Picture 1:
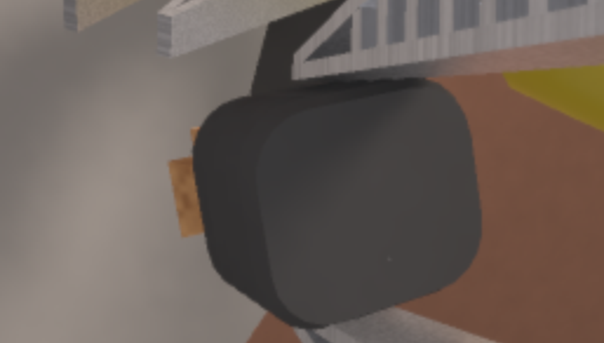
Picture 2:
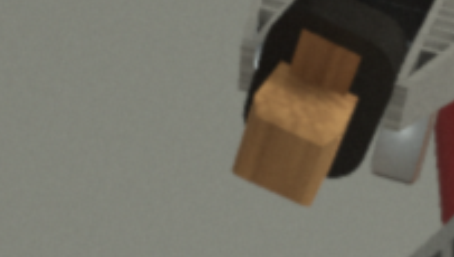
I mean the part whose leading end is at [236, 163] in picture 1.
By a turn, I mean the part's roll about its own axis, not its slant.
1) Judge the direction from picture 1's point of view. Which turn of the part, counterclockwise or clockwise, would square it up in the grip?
Clockwise
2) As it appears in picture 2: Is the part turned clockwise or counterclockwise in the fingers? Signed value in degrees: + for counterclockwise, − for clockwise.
-12
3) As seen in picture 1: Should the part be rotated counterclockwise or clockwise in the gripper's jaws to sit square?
Clockwise
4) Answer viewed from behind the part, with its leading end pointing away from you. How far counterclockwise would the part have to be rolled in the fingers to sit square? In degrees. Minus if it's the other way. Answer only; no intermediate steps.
-12
